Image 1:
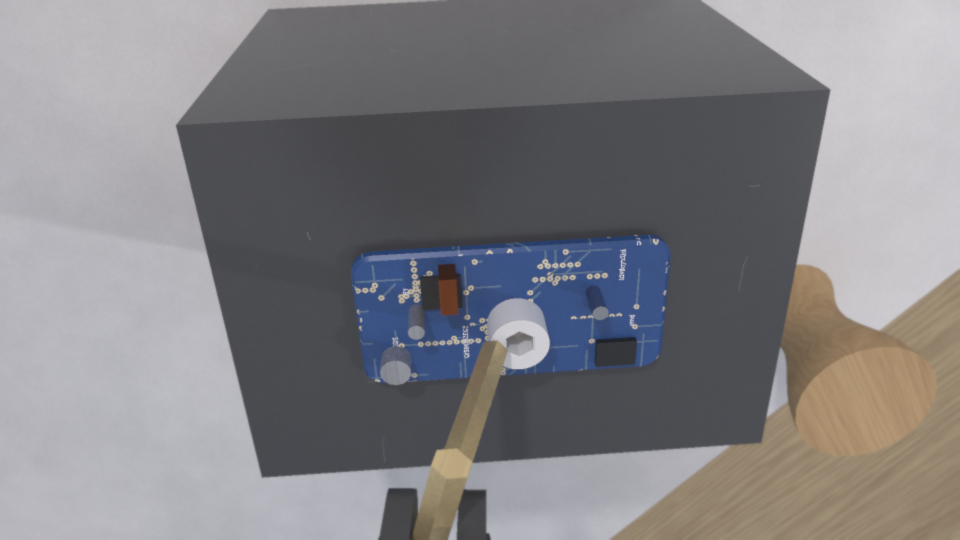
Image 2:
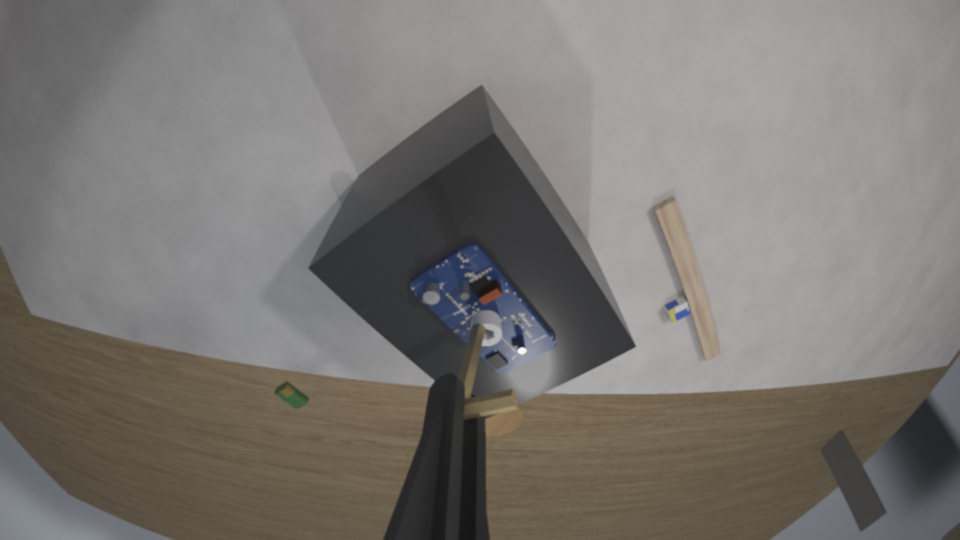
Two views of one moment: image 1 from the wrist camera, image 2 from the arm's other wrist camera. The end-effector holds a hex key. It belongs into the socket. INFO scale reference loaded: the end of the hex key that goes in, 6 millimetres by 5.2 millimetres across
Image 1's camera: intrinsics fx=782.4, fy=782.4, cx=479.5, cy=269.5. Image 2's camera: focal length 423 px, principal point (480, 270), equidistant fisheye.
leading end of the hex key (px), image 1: (494, 350)
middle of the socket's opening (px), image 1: (519, 345)
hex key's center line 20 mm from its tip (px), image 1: (472, 414)
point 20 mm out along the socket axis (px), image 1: (531, 409)
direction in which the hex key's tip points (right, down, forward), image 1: [0.22, -0.50, 0.84]
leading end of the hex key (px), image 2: (478, 329)
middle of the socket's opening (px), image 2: (486, 335)
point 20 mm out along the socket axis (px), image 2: (489, 372)
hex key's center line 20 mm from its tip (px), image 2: (471, 356)
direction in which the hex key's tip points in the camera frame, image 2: [0.12, -0.36, 0.93]
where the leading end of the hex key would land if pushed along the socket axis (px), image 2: (478, 327)
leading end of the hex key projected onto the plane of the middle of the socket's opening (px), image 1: (494, 348)

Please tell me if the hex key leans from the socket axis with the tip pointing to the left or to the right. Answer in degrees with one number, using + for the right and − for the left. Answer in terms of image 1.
16

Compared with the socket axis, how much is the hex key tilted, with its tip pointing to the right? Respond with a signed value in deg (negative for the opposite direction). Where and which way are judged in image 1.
16

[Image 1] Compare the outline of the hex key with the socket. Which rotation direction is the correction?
Counterclockwise

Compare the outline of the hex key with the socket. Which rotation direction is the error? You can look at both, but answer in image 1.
Clockwise

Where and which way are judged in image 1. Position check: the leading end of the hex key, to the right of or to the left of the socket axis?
left

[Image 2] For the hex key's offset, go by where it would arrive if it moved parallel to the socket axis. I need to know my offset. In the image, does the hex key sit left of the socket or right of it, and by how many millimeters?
Left of it, 3.1 mm
